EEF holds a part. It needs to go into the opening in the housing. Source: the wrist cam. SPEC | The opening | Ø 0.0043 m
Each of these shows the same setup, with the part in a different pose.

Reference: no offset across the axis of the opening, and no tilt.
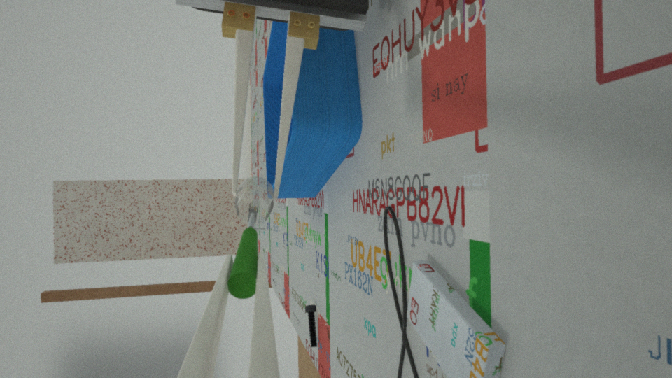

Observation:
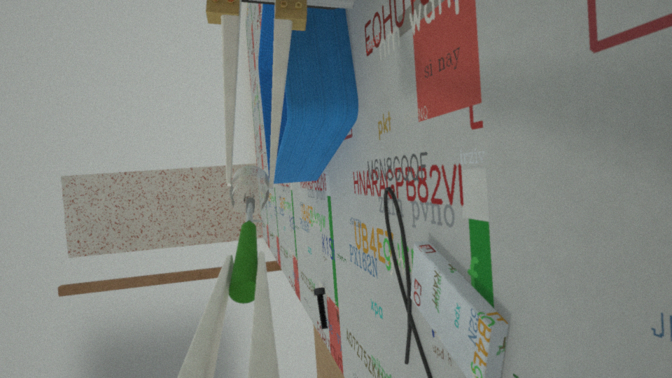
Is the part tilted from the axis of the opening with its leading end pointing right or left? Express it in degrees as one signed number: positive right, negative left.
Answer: -1

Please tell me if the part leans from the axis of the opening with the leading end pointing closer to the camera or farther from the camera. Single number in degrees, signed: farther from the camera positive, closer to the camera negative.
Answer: -6
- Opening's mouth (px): (248, 200)
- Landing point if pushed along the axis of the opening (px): (251, 199)
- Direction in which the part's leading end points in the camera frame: [-0.13, -0.46, 0.88]

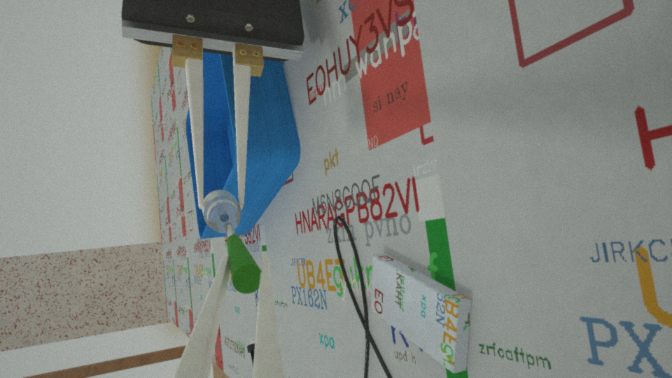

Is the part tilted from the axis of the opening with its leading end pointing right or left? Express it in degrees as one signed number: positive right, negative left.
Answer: 0
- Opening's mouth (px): (224, 218)
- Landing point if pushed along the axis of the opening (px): (224, 217)
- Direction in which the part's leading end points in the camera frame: [-0.33, -0.21, 0.92]
